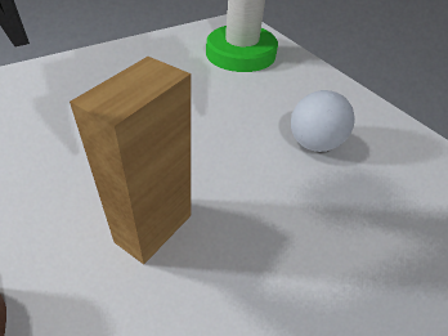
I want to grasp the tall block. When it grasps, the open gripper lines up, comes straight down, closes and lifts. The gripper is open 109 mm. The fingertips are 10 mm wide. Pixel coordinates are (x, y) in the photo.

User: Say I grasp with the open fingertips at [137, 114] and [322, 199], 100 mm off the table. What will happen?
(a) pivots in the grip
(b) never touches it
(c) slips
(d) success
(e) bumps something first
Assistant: e
